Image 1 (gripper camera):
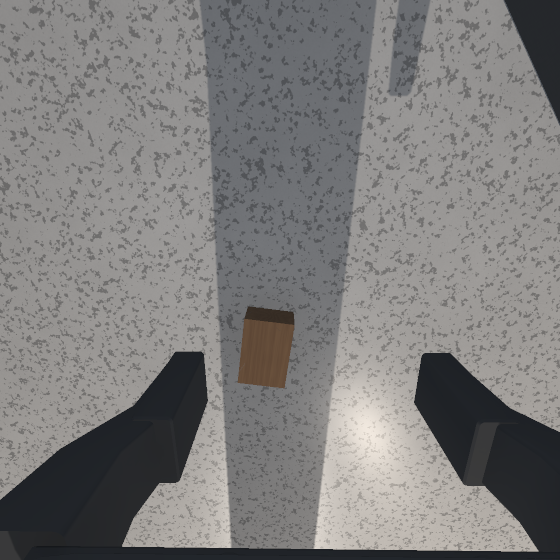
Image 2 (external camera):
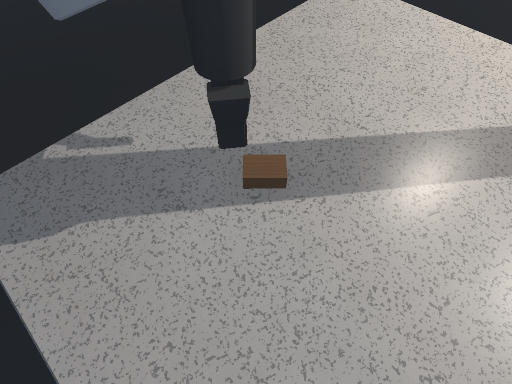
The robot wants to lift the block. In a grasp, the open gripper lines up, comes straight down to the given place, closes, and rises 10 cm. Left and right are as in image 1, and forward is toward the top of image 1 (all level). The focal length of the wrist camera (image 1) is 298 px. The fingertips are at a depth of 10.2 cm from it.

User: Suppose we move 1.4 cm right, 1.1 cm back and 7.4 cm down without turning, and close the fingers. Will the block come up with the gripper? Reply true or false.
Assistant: false

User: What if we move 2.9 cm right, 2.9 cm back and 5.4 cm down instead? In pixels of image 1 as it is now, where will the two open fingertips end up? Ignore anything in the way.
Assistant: (286, 362) and (419, 363)

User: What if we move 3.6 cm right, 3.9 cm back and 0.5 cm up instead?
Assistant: (309, 477) and (506, 479)
